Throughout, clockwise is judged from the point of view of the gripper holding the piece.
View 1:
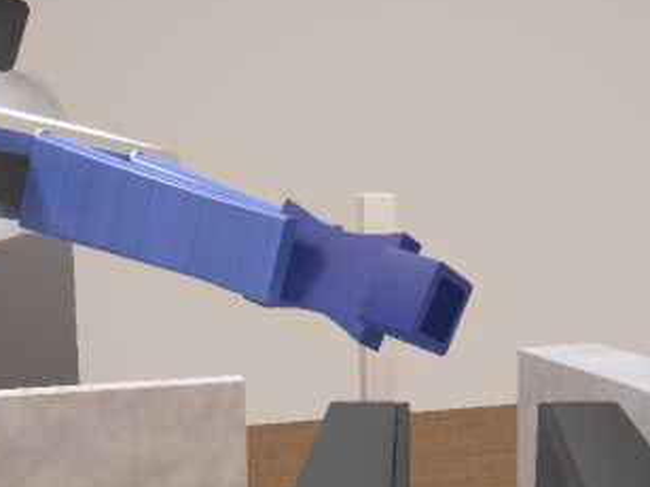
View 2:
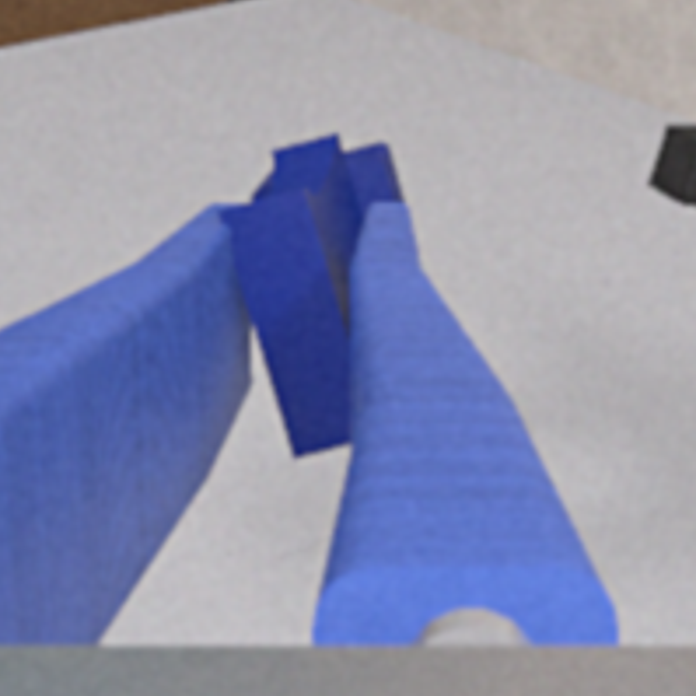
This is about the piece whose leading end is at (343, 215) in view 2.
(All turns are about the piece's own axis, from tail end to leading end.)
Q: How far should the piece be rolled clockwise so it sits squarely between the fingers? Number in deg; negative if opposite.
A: 15
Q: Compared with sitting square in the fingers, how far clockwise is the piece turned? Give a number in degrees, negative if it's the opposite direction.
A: -15
